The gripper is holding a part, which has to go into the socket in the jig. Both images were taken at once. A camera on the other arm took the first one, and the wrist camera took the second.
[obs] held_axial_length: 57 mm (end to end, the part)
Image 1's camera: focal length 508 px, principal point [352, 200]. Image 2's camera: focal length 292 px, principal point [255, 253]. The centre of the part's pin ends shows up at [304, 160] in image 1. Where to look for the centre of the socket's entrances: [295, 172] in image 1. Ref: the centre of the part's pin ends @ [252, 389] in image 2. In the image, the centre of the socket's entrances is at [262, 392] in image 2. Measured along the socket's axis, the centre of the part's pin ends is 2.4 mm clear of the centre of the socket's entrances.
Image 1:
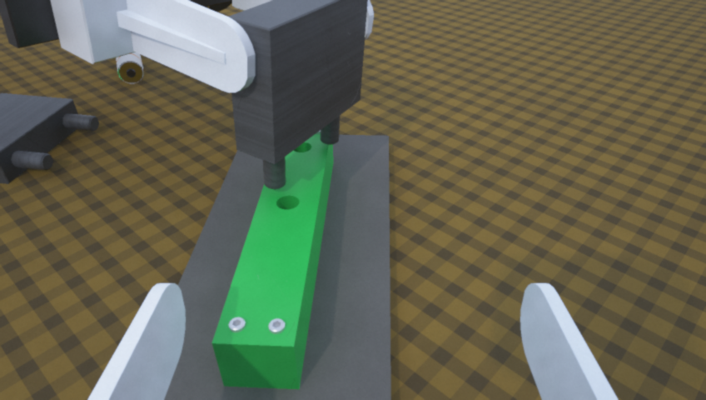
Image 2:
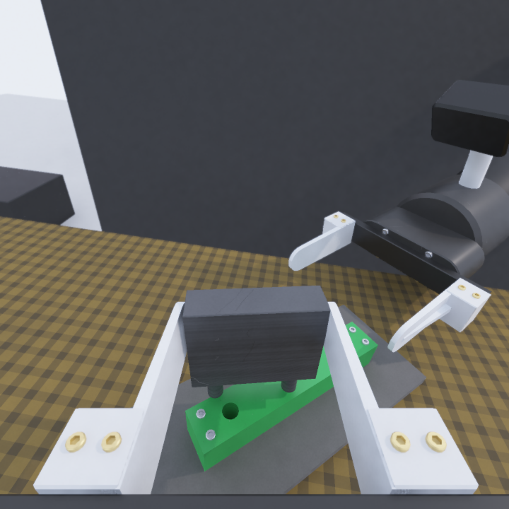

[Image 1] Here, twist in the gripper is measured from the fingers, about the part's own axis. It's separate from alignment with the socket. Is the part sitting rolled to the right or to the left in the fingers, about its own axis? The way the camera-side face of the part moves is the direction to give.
right
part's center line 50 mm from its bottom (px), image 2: [256, 312]

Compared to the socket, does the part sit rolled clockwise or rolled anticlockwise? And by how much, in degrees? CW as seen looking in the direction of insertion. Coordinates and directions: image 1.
clockwise, 27°

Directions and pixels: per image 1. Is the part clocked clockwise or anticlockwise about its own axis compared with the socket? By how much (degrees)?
clockwise, 27°

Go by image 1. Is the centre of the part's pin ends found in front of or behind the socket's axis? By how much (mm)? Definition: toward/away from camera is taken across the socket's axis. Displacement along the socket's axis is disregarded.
behind, 3.6 mm

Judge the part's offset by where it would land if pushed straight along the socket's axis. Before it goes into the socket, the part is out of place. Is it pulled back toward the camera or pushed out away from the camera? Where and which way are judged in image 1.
Pushed out

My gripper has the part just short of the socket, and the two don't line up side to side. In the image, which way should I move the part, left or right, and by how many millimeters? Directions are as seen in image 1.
Left, 3.5 mm
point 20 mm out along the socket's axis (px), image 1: [290, 123]
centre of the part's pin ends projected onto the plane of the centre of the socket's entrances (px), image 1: [304, 166]
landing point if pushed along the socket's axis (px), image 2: [252, 391]
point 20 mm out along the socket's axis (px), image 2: [266, 368]

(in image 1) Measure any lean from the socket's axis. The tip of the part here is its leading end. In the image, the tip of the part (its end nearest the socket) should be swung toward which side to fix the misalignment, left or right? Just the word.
right
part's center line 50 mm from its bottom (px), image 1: [304, 23]
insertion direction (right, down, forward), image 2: [-0.08, 0.81, 0.58]

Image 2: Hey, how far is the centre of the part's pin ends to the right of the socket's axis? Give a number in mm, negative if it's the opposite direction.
-5.0
